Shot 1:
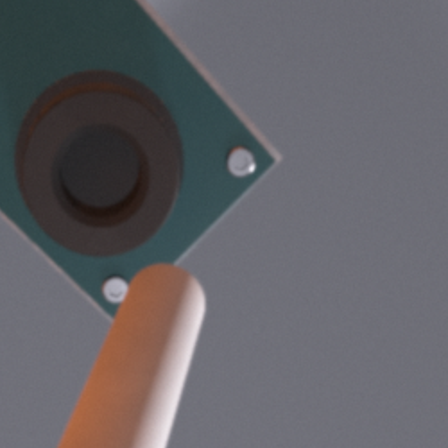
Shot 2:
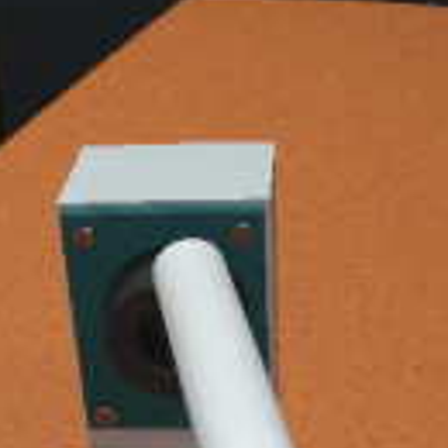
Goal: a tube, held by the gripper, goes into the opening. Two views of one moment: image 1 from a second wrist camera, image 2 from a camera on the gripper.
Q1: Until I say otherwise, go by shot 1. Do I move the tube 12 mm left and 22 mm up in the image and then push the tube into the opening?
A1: Not yet. Swing the tube's rear end 12.5° right and 7.8° up in the image, pivoting on its tip. Then make that move, and push it straight in.
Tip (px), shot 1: (165, 302)
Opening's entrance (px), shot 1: (100, 176)
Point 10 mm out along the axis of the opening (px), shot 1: (101, 186)
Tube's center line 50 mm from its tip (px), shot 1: (118, 430)
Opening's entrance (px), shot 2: (170, 342)
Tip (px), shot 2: (189, 271)
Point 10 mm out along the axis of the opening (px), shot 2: (166, 366)
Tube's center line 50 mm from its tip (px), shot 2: (234, 414)
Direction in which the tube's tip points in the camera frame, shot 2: [-0.17, -0.63, 0.76]
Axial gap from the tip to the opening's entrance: 10 mm
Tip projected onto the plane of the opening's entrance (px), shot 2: (193, 249)
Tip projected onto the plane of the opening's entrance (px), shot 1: (161, 288)

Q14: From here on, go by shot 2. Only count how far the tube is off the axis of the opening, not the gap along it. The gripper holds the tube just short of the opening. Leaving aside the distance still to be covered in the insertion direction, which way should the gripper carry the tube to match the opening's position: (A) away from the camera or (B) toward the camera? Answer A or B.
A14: A

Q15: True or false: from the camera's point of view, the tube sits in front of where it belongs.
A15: True
